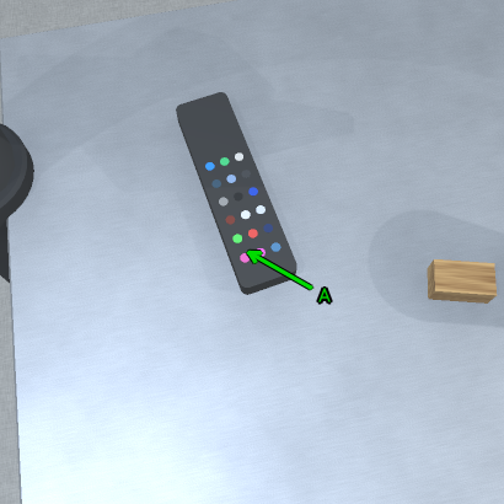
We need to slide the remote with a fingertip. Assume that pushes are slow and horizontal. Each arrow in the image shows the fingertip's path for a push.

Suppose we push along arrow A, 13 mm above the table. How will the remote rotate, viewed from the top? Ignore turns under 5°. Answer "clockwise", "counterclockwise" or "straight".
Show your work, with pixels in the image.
The push goes from [310, 287] to [249, 252].
In the image, it goes mostly left.
The center of mass is at [233, 188].
The push's line passes below the center of mass.
Pushing left, below the center of mass, turns it clockwise.
Answer: clockwise
